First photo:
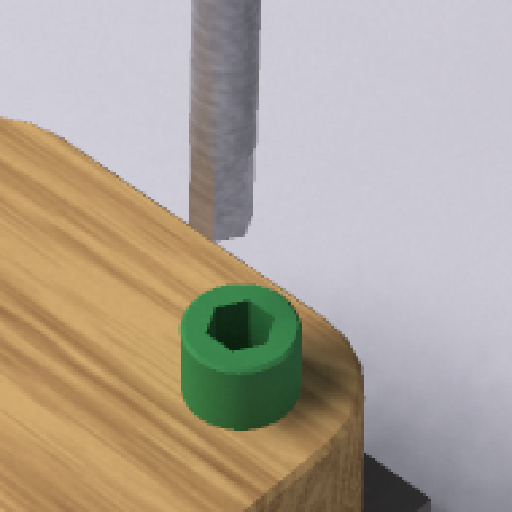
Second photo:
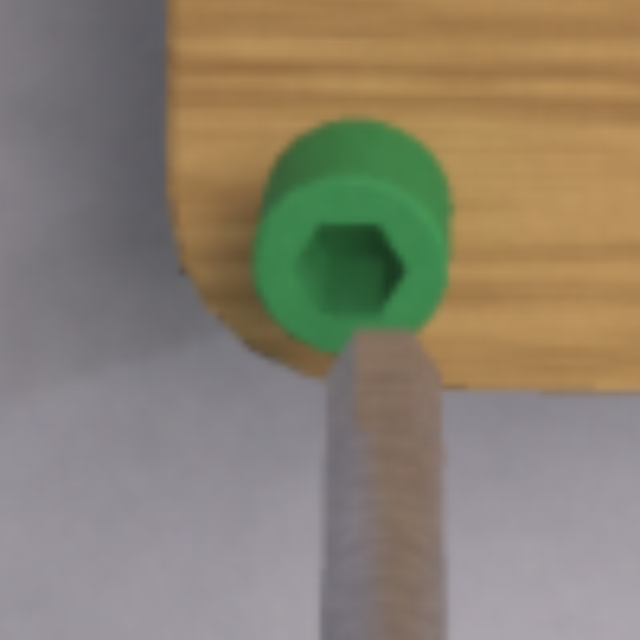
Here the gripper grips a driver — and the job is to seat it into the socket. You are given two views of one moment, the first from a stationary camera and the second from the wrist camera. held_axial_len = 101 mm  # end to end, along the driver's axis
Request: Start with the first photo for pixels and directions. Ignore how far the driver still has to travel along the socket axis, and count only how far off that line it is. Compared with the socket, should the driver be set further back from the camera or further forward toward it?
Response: Further forward
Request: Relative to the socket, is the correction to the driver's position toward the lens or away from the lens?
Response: Toward the lens
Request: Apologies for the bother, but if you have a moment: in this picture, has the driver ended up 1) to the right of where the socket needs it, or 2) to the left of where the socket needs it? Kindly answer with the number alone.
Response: 2
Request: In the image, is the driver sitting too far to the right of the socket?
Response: No
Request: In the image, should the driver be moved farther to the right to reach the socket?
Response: Yes
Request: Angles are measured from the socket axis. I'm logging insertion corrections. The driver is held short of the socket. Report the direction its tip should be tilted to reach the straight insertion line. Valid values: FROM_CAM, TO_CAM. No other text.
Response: FROM_CAM
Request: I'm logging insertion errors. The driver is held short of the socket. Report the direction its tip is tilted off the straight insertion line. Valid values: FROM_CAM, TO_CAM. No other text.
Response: TO_CAM
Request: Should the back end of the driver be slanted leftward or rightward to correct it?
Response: It should be slanted leftward.
